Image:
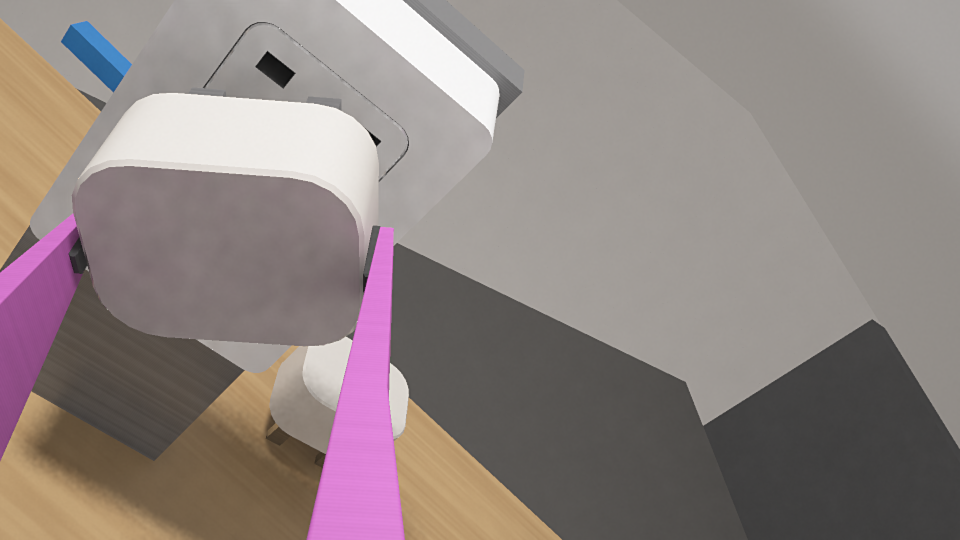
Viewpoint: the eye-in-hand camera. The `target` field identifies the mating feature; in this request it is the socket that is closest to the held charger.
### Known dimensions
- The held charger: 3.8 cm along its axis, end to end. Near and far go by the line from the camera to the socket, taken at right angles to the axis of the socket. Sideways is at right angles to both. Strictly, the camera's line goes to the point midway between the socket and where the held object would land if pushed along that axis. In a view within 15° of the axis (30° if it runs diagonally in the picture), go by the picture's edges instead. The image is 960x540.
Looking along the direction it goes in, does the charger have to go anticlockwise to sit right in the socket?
No
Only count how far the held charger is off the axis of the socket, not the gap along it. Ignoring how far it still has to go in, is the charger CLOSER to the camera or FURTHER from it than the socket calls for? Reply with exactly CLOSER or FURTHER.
CLOSER
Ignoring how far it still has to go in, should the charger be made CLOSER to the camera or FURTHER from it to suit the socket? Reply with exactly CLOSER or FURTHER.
FURTHER
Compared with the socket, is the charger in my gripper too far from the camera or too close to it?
It's too close to the camera.
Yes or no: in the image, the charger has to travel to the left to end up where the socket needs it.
No
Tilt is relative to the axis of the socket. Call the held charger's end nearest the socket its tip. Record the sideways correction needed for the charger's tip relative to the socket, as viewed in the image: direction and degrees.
Right, 5°
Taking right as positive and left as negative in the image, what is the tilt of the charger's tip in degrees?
-5°
